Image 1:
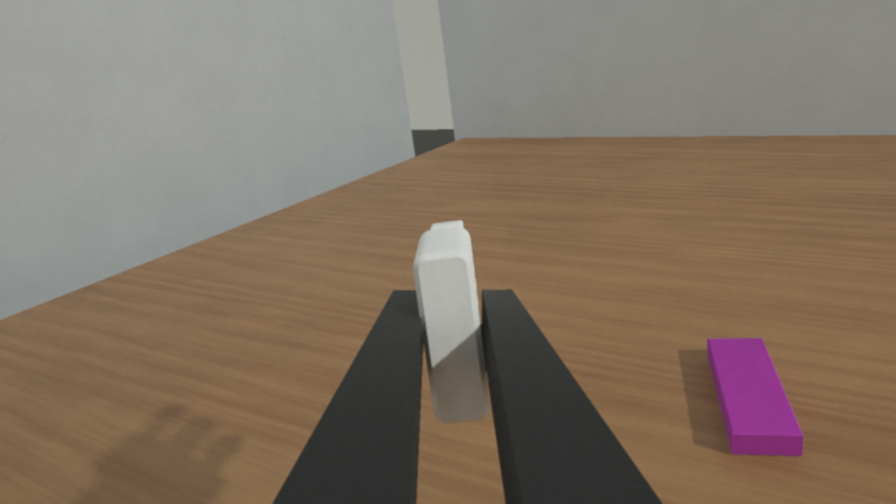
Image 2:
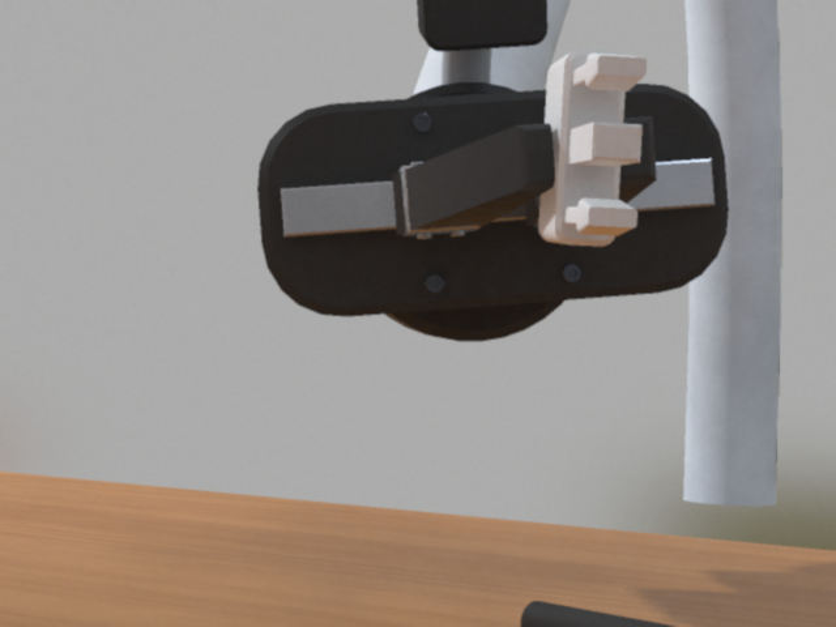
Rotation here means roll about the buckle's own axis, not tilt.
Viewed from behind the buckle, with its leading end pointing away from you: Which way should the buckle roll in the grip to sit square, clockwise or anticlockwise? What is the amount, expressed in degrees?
Clockwise, 7.2 degrees
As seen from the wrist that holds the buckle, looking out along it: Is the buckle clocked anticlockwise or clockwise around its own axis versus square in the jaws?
Anticlockwise
